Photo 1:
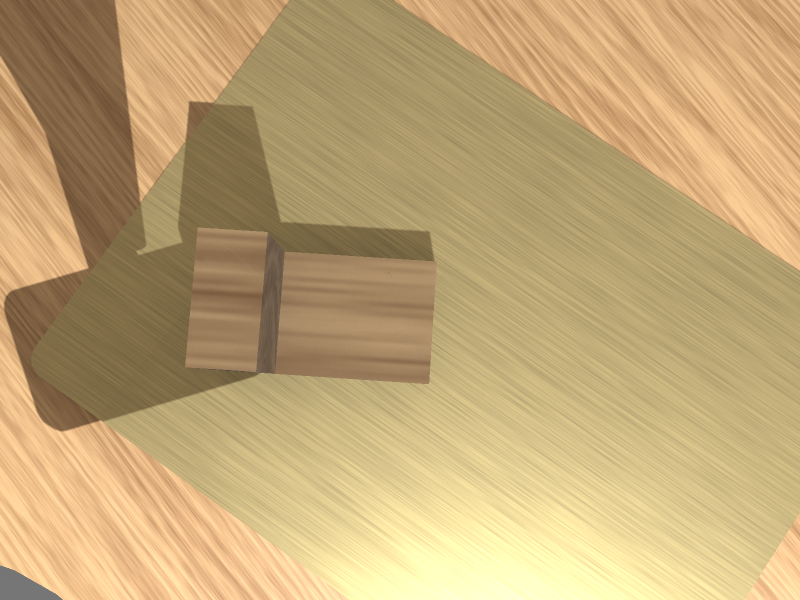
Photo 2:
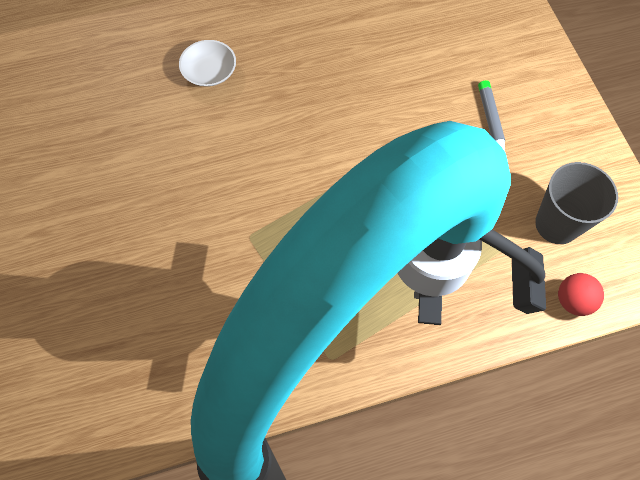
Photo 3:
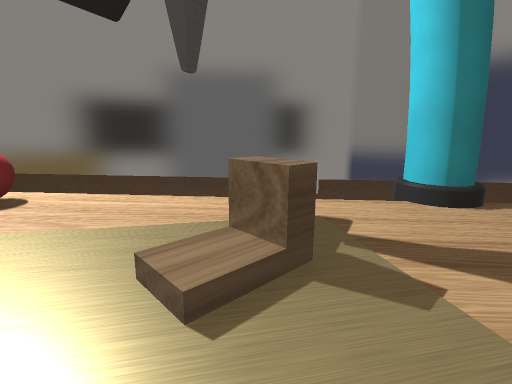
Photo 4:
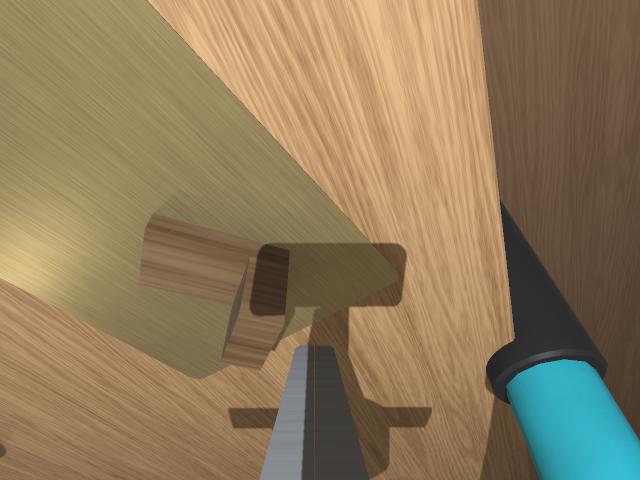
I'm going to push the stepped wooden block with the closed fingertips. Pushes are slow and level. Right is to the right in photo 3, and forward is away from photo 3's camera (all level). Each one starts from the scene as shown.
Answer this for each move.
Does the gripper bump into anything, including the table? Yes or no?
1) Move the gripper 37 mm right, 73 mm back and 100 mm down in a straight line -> Yes
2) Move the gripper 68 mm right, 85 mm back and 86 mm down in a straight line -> Yes
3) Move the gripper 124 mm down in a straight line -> Yes
